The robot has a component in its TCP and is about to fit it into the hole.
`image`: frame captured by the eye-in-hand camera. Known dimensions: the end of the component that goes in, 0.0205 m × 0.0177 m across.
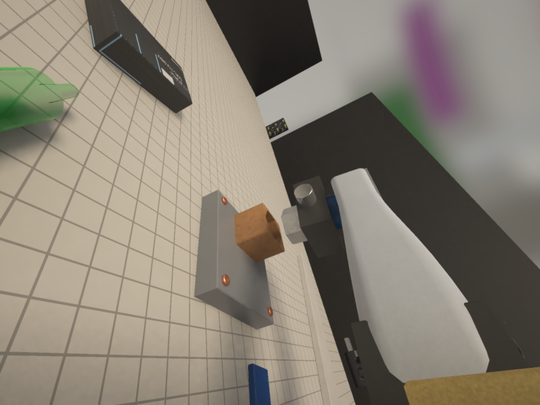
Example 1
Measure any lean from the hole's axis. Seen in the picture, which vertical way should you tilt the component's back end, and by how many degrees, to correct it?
Up, 5°
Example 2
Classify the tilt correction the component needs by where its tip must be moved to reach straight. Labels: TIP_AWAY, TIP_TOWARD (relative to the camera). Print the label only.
TIP_TOWARD
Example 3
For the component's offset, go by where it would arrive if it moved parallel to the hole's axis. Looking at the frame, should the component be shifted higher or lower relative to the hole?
Higher
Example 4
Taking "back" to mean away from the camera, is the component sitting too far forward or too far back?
too far forward
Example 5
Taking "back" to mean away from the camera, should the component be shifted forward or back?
back
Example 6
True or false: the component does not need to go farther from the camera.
False
